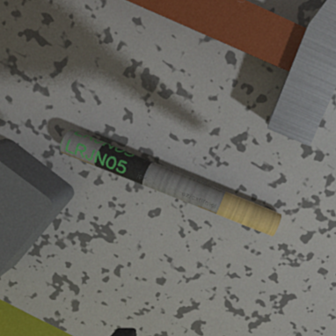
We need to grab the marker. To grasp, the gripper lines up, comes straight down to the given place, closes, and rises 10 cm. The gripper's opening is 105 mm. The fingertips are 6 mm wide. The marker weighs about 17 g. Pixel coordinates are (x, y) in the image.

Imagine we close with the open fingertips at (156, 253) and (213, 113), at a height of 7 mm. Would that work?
Yes.
